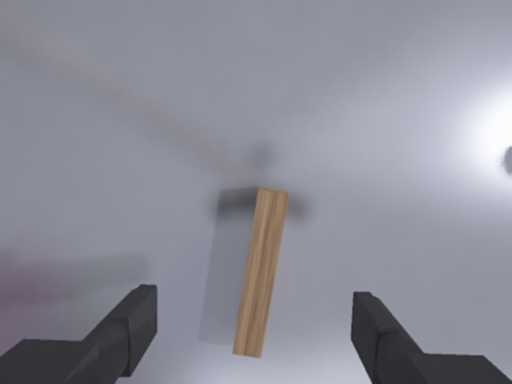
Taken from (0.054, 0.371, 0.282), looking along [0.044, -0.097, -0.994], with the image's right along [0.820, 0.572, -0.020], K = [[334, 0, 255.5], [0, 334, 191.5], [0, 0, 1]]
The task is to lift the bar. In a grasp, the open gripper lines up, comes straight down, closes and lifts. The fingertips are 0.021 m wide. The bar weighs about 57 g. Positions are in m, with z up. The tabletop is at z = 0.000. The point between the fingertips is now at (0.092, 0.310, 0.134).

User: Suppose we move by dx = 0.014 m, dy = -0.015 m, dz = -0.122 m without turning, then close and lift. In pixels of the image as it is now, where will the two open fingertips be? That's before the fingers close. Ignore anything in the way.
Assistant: (207, 266) and (314, 269)

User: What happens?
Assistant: It's held firmly, and lifts cleanly.
